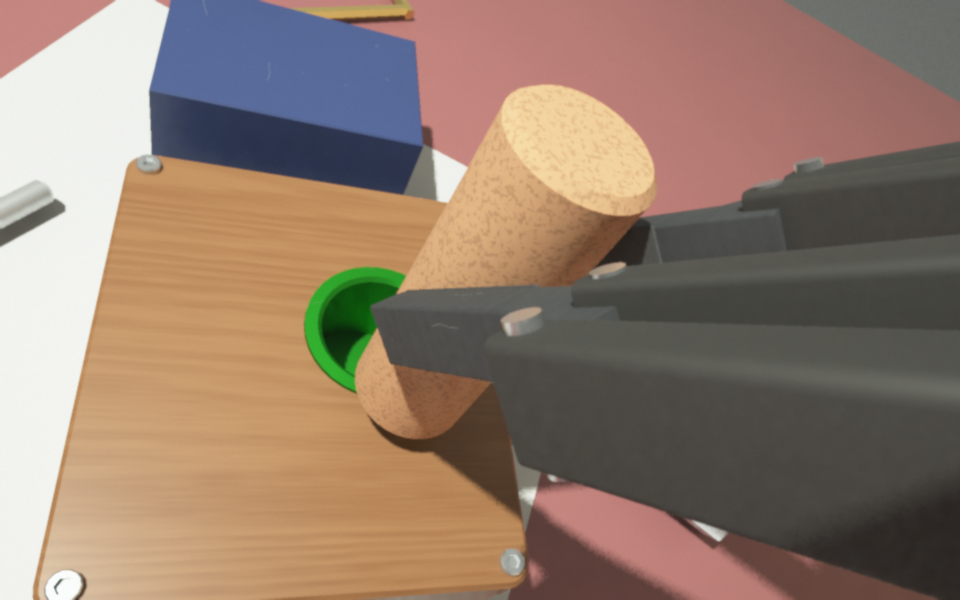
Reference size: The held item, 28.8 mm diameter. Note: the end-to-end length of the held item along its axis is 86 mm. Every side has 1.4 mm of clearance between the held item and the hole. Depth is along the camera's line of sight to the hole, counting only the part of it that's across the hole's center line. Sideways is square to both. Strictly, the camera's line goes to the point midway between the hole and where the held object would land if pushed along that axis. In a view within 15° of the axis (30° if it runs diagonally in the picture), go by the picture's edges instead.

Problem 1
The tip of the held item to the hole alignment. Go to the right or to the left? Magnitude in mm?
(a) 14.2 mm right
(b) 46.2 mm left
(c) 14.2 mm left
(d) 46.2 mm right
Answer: c

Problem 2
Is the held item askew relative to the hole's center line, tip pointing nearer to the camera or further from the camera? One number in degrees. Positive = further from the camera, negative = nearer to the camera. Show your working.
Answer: Tip at [408, 389]
50 mm back along its center line: [492, 271]
If it were straight, that would be at [479, 281]
The difference has a component of 15.6 px further from the camera
At about 3.84 px/mm, that's 15.6 / 3.84 = 4.1 mm
Its upper end leans asin(4.1 / 50) = 5° that way, so its tip points nearer to the camera
Answer: -5

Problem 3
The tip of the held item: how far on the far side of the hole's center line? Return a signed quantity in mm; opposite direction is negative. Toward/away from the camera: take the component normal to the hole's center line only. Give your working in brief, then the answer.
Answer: Tip at [408, 389], hole at [381, 328]
Gap along the axis ≈ 5.4 mm
Pushed straight in, it lands at [402, 397]
Its miss has a component of 50.2 px nearer to the camera
Scale that way ≈ 3.27 px/mm
Offset = 50.2 / 3.27 = 15.4 mm
Answer: -15.4

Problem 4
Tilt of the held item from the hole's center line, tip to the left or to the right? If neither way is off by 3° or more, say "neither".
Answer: neither
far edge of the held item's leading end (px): [426, 354]
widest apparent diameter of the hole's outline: 117 px
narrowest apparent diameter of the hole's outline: 97 px
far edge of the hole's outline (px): [405, 288]
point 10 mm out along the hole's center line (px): [390, 309]
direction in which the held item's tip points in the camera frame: [-0.41, 0.56, 0.72]
